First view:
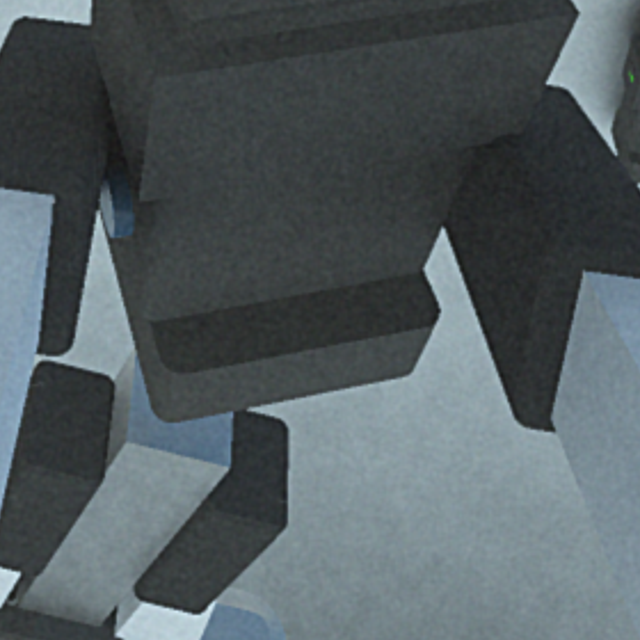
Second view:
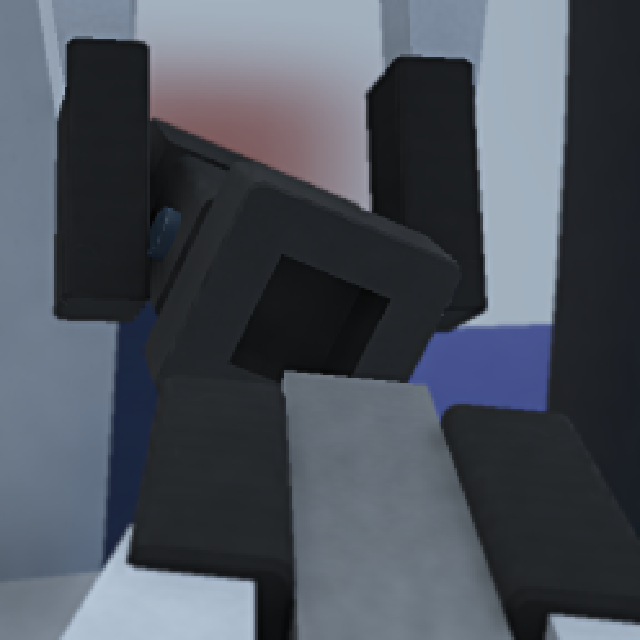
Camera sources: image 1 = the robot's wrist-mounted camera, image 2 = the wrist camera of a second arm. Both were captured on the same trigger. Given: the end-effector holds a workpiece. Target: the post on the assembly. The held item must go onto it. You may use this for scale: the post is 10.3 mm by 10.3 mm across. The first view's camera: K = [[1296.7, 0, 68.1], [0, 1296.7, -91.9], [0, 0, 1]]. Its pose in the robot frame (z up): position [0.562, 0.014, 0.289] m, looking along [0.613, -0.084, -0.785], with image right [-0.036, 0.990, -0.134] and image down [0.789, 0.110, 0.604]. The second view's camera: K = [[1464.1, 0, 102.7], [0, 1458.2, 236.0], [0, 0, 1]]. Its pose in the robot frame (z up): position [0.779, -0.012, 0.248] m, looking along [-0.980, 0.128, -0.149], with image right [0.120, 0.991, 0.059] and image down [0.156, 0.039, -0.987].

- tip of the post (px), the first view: [182, 403]
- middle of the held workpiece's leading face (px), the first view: [248, 276]
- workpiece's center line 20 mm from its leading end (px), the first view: [284, 138]
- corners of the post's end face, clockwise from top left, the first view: [137, 341], [235, 366], [230, 467], [126, 441]
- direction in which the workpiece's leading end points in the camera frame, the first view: [-0.03, 0.71, 0.71]
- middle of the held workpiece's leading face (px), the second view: [309, 331]
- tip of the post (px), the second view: [347, 444]
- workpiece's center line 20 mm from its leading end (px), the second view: [264, 265]
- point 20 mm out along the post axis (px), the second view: [333, 358]
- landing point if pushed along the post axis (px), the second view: [321, 433]
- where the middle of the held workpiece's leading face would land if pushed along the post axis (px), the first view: [162, 404]
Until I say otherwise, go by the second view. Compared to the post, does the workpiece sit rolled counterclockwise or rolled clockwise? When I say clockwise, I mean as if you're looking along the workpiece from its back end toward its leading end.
counterclockwise
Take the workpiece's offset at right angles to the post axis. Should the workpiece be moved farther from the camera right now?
Yes
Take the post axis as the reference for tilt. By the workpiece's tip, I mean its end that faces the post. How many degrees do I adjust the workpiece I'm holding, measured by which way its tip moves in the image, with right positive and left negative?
-11°
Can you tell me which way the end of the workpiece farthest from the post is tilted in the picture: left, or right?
Left
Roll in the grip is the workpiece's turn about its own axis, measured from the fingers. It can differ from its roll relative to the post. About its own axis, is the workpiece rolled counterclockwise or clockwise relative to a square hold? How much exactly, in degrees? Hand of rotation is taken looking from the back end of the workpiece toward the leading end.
counterclockwise, 20 degrees
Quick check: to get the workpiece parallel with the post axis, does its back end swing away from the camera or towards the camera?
away
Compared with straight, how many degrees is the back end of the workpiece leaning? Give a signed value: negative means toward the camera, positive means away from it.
-4°
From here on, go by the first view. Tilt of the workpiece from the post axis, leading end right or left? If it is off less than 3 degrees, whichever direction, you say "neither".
right
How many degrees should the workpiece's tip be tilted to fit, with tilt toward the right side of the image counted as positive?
-12°
